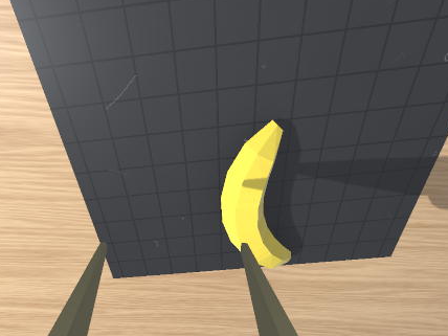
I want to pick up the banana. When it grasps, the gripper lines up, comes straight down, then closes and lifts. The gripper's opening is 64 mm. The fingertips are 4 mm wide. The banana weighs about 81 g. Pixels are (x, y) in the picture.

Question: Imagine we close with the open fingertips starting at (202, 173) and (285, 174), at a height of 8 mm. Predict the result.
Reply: It's held firmly, and lifts cleanly.
